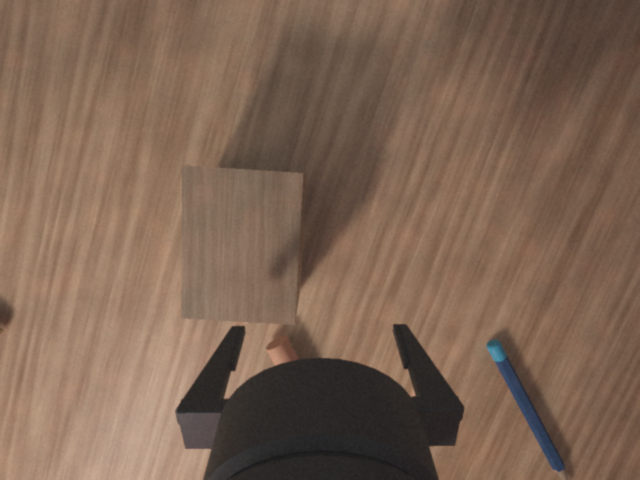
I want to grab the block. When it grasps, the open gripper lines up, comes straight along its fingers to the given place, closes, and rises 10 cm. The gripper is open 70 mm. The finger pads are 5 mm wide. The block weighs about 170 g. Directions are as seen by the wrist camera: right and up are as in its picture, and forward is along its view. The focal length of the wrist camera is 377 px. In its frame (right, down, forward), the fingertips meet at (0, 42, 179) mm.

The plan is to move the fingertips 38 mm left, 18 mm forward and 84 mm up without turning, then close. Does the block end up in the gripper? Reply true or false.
false

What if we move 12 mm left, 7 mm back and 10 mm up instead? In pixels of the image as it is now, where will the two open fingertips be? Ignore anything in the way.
(216, 310) and (369, 309)

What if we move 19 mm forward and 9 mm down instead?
(252, 337) and (385, 335)

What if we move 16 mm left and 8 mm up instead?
(211, 311) and (358, 310)

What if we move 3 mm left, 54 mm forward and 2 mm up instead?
(258, 304) and (371, 303)
